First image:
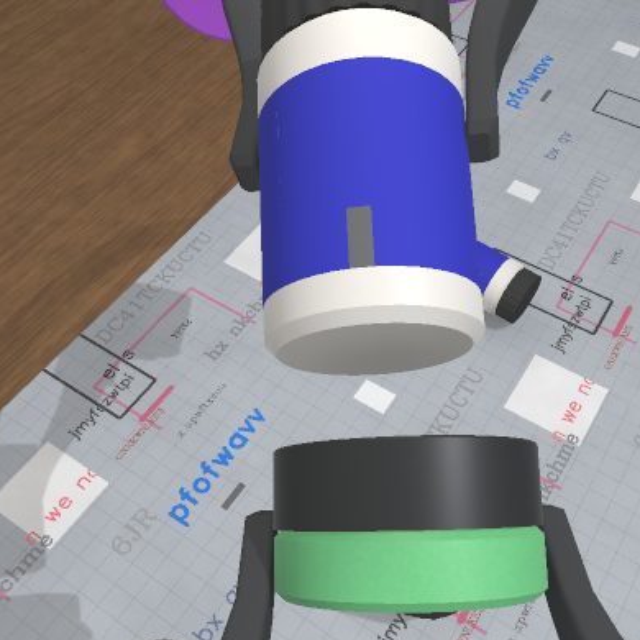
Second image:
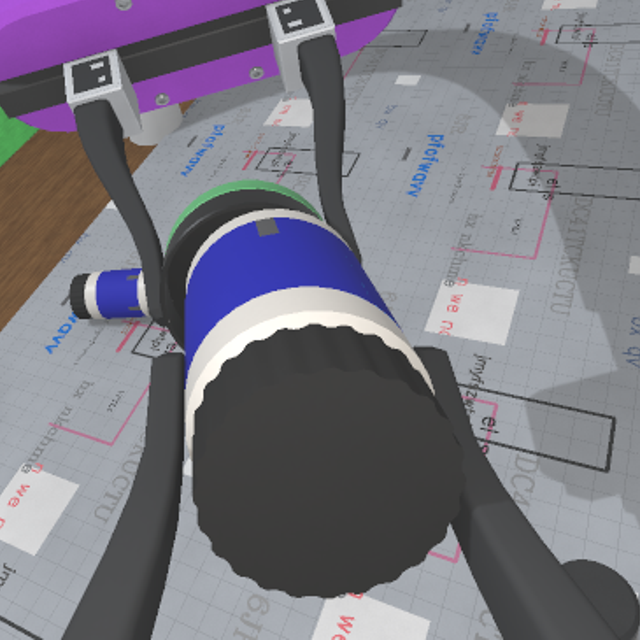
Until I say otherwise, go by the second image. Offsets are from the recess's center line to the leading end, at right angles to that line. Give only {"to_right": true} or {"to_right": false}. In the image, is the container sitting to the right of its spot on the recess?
{"to_right": true}

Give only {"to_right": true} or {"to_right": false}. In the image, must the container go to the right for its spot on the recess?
{"to_right": false}

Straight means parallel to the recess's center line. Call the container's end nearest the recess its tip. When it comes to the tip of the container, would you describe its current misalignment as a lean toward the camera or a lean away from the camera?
Toward

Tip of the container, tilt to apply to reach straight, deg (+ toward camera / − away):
-2°

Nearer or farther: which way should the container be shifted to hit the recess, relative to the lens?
Farther
